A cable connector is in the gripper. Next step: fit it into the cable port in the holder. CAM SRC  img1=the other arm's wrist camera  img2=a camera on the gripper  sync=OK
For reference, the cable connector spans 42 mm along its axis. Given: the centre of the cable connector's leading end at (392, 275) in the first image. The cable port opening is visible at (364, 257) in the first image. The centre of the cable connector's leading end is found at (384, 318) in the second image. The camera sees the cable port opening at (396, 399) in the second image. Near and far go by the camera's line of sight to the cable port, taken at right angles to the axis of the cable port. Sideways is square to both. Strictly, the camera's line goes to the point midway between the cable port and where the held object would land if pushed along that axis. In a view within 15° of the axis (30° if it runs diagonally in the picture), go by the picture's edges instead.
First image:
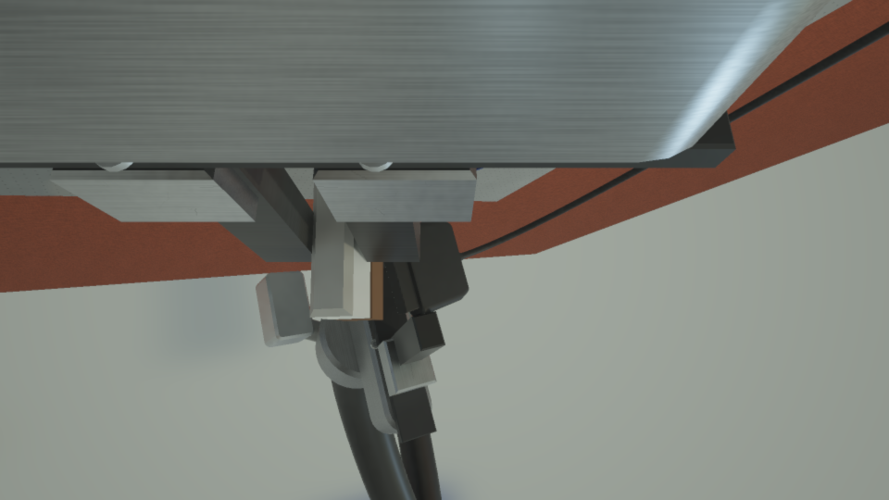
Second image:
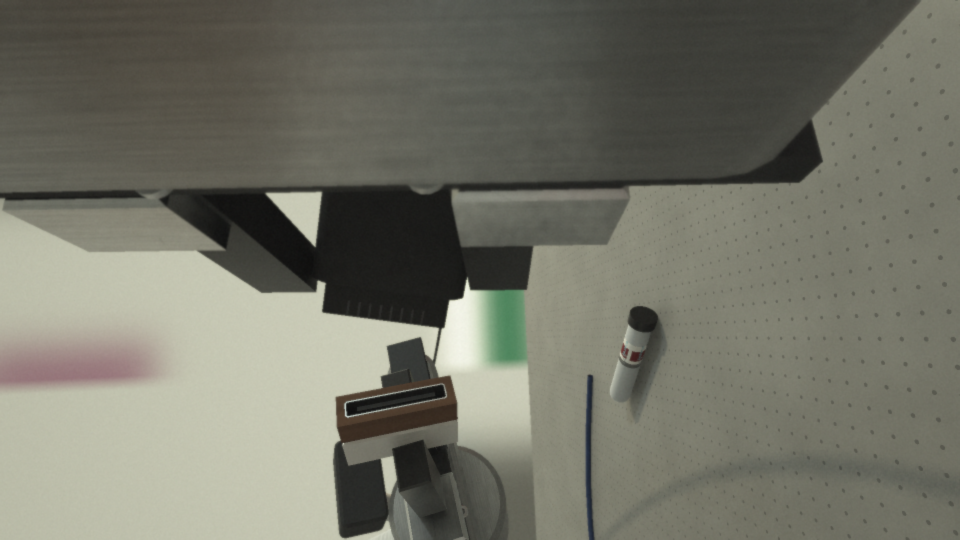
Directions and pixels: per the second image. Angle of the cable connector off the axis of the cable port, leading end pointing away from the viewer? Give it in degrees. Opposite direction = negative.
-26
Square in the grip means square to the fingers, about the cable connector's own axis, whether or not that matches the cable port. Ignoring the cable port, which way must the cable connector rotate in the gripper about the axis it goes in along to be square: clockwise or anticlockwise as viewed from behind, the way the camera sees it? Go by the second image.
clockwise
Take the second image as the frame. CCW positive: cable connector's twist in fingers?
+10°
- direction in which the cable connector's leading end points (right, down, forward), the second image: [-0.18, 0.96, 0.20]
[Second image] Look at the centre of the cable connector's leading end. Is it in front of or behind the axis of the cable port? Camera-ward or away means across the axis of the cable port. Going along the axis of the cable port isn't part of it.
in front
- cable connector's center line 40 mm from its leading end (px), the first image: (451, 259)
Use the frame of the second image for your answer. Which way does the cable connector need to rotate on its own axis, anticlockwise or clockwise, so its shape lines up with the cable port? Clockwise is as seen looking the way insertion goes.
anticlockwise
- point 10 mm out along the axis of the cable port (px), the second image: (393, 379)
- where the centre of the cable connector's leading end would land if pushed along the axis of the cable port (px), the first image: (351, 257)
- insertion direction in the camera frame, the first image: [-0.18, -0.19, -0.97]
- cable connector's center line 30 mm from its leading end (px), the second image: (403, 198)
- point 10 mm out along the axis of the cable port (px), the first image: (376, 262)
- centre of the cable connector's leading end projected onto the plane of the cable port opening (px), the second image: (398, 410)
